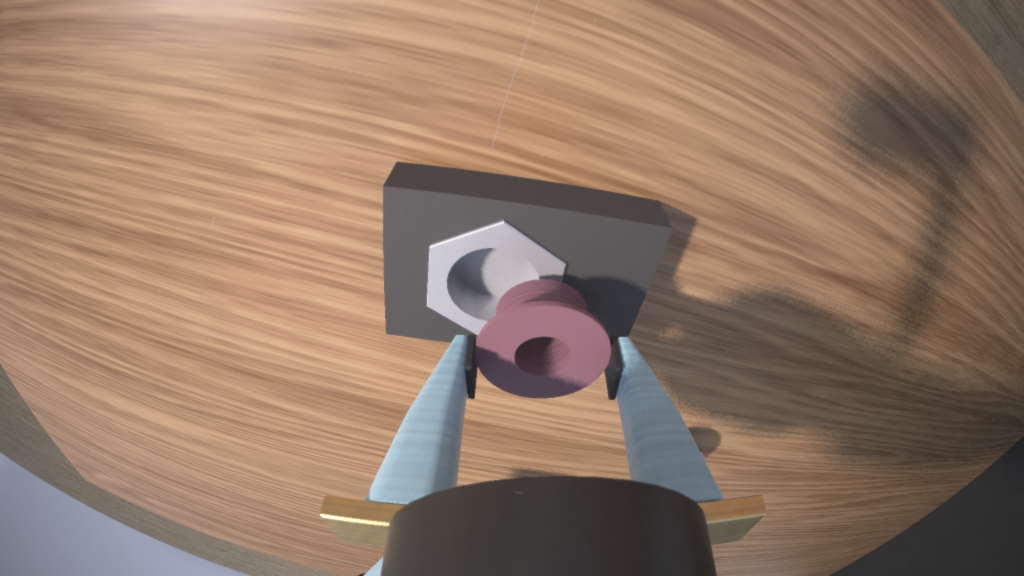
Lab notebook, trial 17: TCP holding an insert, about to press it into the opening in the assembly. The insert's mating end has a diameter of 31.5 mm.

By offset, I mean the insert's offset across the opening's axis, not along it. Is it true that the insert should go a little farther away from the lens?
No

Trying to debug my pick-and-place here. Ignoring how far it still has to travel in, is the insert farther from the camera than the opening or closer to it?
Farther

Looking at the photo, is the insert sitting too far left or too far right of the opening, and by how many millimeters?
Too far right, 16.5 mm

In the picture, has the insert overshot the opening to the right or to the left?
It has overshot to the right.
